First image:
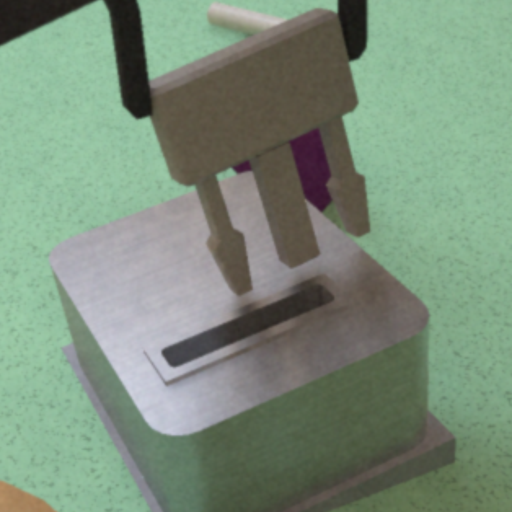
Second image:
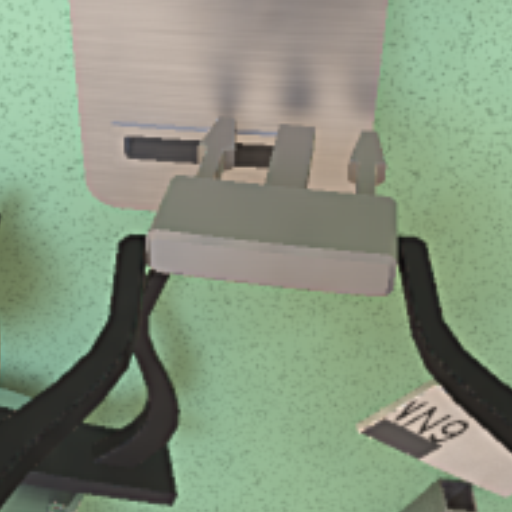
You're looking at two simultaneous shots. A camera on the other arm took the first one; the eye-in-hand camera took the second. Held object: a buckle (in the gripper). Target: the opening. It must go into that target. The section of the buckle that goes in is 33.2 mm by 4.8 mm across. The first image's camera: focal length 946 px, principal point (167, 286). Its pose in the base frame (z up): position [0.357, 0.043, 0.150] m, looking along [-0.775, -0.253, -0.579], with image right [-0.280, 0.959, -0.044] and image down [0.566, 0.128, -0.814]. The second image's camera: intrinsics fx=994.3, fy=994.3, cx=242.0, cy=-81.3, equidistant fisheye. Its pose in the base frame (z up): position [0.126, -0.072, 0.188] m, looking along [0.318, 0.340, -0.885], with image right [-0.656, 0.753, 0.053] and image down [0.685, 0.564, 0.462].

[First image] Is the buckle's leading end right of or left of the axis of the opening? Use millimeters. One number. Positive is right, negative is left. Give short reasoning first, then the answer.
Leading end at (300, 259), opening at (248, 324)
Gap along the axis ≈ 3.0 mm
Pushed straight in, it lands at (301, 271)
Its miss has a component of 58.2 px right
Scale that way ≈ 5.25 px/mm
Offset = 58.2 / 5.25 = 11.1 mm
=> 11.1
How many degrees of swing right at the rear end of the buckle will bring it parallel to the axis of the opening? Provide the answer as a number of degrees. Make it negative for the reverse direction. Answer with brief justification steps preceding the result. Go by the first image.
Leading end at (300, 259)
30 mm back along its center line: (259, 118)
If it were straight, that would be at (288, 123)
The difference has a component of 27.9 px left
At about 5.67 px/mm, that's 27.9 / 5.67 = 4.9 mm
Its rear end leans asin(4.9 / 30) = 9° that way, so its leading end points right
=> 9
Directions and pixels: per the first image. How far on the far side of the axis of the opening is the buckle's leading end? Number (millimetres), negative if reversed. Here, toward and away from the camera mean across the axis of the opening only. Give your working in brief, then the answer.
The first image: leading end at (300, 259), opening at (248, 324)
The second image: leading end at (297, 135), opening at (212, 153)
Let g be the gap along the axis, d the offset away from the first image's camera, and s the offset to the right in the first image
s ≈ 11.1 mm
In the first image it looks 11.2 mm out along the axis: 0.76 g + 0.65 d - 0.03 s = 11.2
In the second image it looks -5.4 mm out along the axis: 0.66 g - 0.71 d + 0.24 s = -5.4
Solving: g = 3.0 mm, d = 14.2 mm
=> 14.2
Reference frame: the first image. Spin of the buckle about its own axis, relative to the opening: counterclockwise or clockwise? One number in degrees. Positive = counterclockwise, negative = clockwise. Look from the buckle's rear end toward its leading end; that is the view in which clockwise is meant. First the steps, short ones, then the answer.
Across its leading end, its midline runs from (233, 292) to (365, 227)
Matched to the opening, that would run from (233, 292) to (365, 227)
So it's rolled about 0°
=> 0
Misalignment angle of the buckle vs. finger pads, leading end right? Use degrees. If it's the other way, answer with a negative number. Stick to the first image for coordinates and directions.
9
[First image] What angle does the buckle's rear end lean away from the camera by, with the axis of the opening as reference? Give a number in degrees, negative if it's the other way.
9
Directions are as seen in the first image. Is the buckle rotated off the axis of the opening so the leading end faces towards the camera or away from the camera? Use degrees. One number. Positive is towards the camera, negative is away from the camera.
9
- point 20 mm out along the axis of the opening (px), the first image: (236, 237)
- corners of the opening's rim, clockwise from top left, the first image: (158, 350), (320, 282), (337, 299), (171, 369)
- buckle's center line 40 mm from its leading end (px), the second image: (271, 255)
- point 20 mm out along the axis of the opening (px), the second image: (201, 225)
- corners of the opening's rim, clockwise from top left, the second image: (123, 135), (302, 146), (300, 170), (124, 158)
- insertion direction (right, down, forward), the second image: [0.07, -0.46, 0.89]
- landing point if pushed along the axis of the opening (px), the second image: (297, 125)
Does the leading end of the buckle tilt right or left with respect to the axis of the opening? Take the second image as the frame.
right
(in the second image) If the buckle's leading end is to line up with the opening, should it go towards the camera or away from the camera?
away
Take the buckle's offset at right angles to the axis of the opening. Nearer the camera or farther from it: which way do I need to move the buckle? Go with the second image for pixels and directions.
Farther from it.
